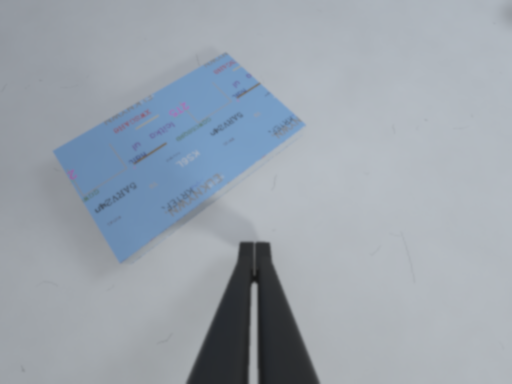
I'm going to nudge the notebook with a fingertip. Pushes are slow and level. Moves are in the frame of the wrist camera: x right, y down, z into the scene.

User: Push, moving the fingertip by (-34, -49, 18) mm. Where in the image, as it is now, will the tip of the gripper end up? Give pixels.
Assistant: (202, 167)

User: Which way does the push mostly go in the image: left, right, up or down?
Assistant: up

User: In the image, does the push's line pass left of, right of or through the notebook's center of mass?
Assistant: Through it

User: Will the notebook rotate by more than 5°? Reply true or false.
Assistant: false
